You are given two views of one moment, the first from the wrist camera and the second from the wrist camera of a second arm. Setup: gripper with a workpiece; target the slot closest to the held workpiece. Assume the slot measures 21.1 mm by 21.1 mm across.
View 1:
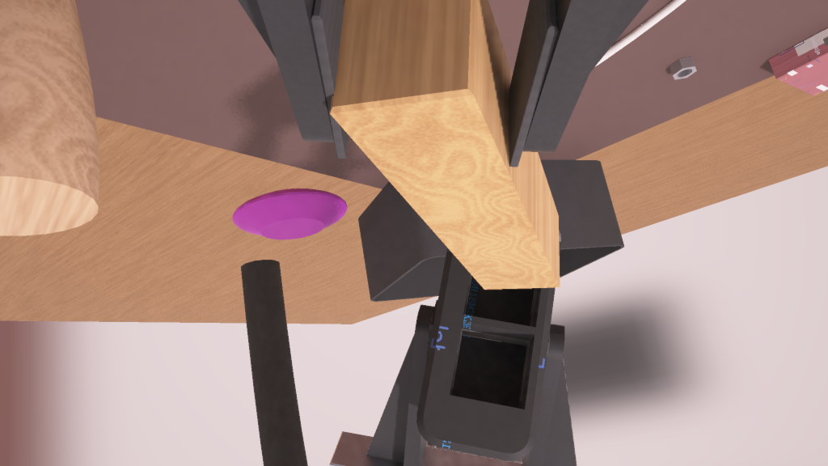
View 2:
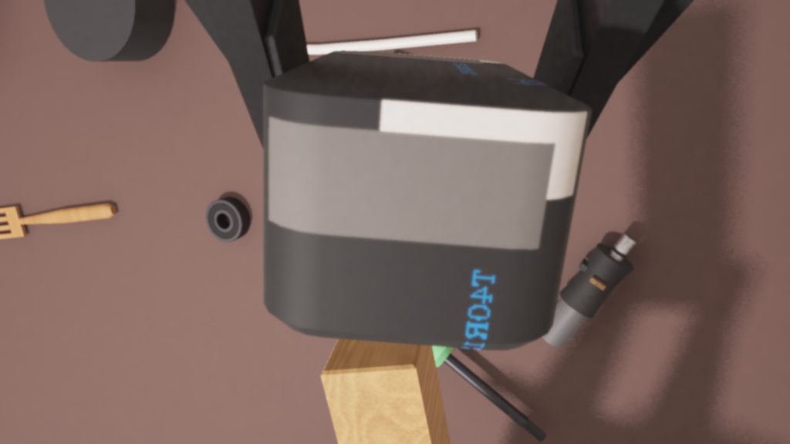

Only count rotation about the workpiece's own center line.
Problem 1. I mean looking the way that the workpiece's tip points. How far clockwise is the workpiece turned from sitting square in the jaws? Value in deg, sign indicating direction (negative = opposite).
0
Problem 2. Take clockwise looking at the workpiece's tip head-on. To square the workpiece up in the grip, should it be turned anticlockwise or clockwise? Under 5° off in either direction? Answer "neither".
neither
